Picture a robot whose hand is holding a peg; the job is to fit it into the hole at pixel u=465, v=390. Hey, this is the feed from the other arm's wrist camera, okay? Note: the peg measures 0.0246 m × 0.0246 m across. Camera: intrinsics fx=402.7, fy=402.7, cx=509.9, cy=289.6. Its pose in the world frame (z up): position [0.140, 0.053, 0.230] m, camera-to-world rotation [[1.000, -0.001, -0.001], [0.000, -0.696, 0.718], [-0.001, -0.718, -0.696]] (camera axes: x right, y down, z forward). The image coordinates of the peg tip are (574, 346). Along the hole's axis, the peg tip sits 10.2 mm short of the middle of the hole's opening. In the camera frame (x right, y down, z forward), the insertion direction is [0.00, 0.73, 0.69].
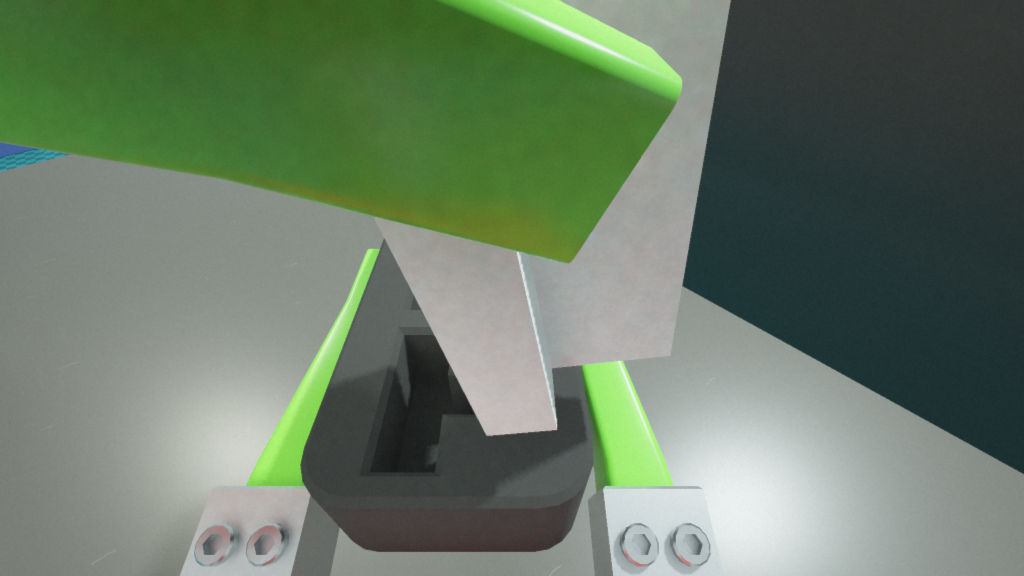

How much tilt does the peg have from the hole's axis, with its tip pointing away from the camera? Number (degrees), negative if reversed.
2.6

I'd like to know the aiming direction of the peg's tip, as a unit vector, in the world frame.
[0.18, 0.03, -0.98]
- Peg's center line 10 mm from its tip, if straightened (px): (583, 297)

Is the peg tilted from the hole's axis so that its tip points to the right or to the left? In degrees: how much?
10.4° right

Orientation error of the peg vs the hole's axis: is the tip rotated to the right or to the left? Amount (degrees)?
10.4° right

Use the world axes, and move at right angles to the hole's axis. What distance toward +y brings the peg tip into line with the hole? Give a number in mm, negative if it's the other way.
-1

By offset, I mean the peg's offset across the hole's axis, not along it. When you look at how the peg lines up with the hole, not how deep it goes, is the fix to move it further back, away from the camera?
No
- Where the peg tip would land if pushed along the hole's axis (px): (567, 386)
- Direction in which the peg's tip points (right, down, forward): [0.18, 0.69, 0.70]

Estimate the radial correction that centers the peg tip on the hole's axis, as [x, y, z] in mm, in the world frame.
[-16.3, -0.7, 0.0]
